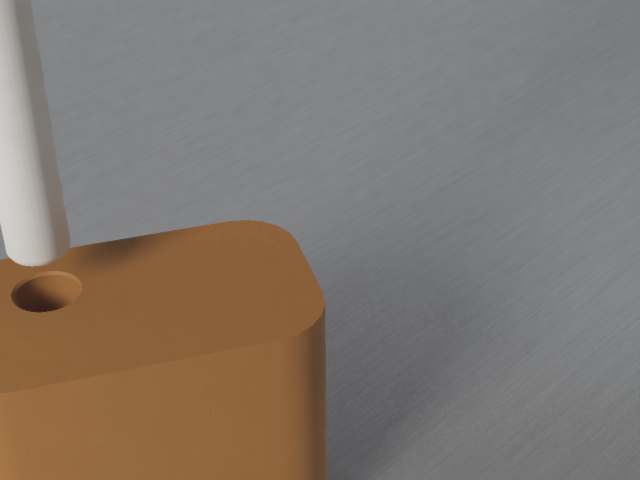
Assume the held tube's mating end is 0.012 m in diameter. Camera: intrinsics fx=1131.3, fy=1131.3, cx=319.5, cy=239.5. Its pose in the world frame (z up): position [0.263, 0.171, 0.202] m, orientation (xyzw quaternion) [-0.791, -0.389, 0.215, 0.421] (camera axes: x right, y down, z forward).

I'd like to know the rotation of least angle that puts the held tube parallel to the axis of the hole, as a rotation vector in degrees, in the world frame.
[0, 0, 0]
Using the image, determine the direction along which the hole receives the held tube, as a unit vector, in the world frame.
[0.00, 0.00, -1.00]
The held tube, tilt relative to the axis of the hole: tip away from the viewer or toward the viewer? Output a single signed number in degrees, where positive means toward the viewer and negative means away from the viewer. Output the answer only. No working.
0
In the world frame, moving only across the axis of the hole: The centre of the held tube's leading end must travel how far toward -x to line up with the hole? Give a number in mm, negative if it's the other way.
0.1
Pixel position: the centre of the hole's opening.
(46, 291)
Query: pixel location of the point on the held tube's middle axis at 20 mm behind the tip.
(22, 157)
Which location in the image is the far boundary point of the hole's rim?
(43, 273)
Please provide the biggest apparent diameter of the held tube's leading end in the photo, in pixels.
58 px
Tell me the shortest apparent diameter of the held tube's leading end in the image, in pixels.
30 px
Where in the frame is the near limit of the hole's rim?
(50, 309)
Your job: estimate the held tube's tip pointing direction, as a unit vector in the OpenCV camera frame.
[0.02, 0.83, 0.55]
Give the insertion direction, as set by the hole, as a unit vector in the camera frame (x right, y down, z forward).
[0.01, 0.83, 0.55]
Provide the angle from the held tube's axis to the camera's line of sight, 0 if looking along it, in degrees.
57 deg
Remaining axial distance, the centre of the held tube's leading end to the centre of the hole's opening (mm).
9.7 mm
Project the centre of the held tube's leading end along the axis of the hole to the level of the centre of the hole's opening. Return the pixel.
(46, 291)
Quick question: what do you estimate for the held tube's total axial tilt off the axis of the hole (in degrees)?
0 deg
